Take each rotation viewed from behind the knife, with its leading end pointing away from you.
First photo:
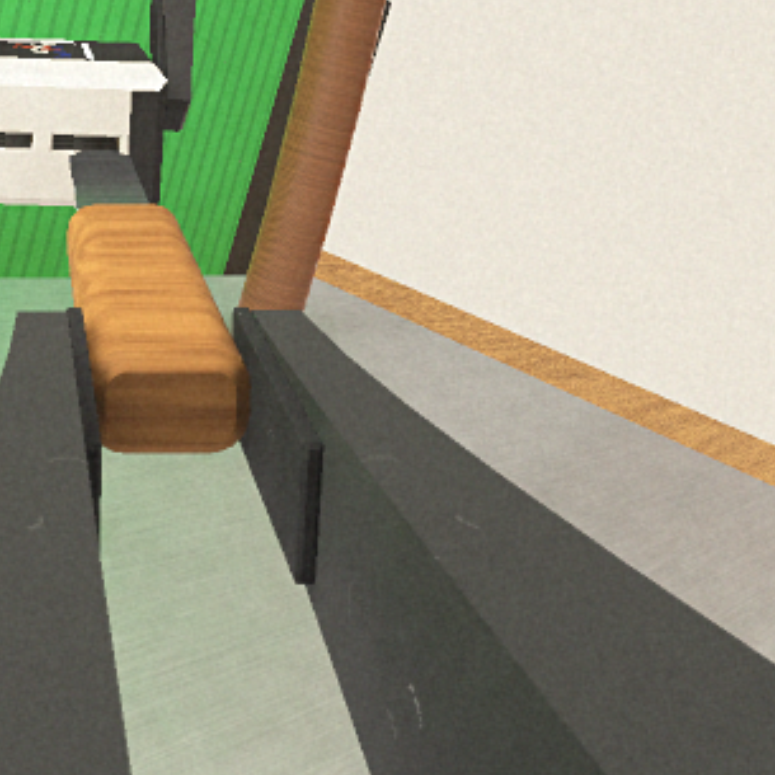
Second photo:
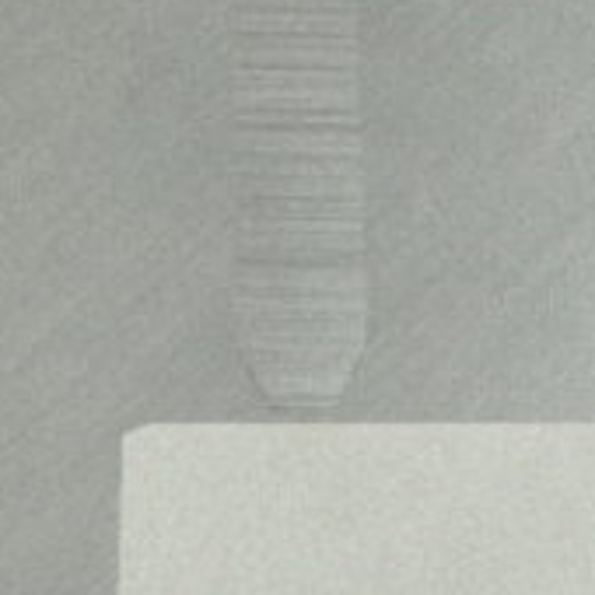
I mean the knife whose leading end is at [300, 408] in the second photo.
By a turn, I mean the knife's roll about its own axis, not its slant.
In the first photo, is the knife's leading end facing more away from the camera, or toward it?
Away
